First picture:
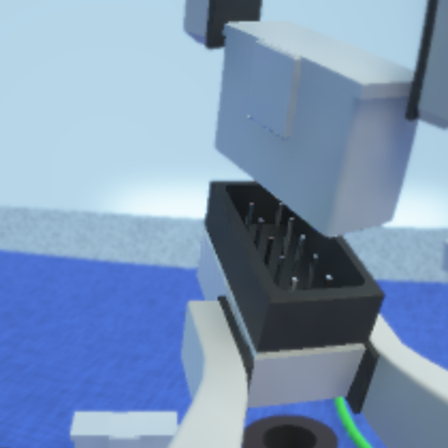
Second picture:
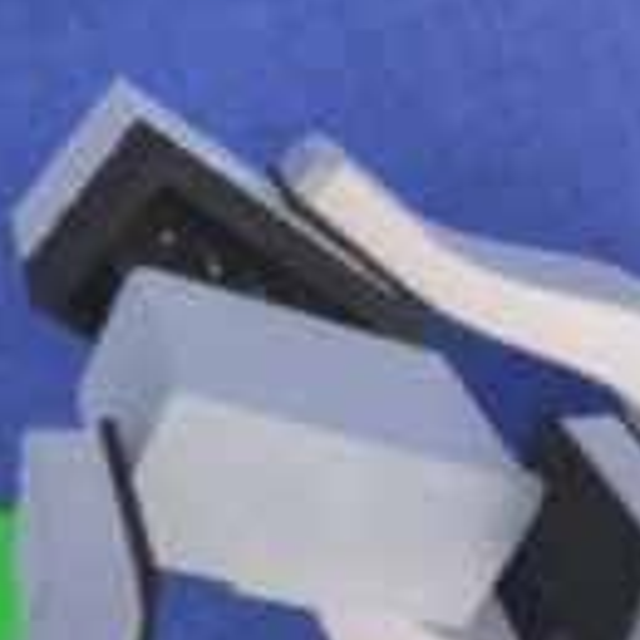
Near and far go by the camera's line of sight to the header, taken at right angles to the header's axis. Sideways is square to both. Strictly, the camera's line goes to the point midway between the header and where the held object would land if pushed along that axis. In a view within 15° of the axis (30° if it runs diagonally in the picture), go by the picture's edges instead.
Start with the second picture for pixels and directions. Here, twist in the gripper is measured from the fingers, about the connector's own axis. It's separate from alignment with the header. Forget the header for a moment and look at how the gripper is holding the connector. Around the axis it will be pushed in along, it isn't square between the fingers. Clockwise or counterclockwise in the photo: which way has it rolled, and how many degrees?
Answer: clockwise, 17 degrees
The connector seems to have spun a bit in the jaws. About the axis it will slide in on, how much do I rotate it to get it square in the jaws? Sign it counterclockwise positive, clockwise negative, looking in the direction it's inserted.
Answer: 17°
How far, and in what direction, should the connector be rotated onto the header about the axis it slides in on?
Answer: 16 degrees clockwise
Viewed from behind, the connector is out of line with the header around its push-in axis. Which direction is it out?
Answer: Counterclockwise
